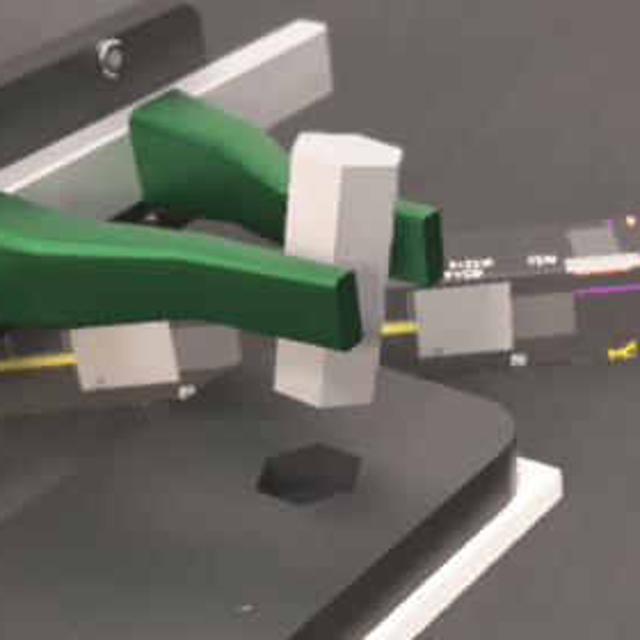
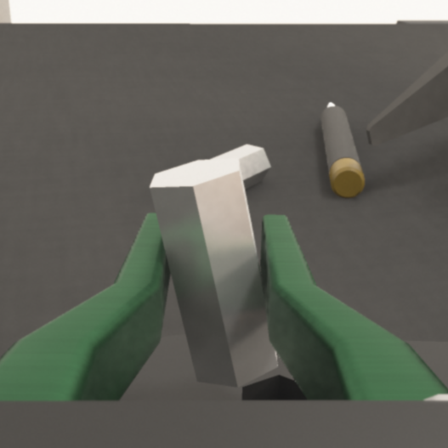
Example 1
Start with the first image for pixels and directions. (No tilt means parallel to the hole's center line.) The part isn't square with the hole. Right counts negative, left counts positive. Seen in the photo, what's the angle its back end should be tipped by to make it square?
12°
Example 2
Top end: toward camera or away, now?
away
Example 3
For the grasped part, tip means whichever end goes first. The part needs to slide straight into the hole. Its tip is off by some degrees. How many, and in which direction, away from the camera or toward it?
6 degrees, toward the camera.
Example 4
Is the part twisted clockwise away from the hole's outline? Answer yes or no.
No
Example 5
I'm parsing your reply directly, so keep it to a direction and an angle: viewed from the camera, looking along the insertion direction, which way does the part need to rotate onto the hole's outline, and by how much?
clockwise 2°
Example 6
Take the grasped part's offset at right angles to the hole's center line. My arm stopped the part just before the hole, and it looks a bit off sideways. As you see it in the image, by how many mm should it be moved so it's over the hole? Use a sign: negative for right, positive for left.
+3.8 mm
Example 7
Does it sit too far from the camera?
Yes.
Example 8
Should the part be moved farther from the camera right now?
No
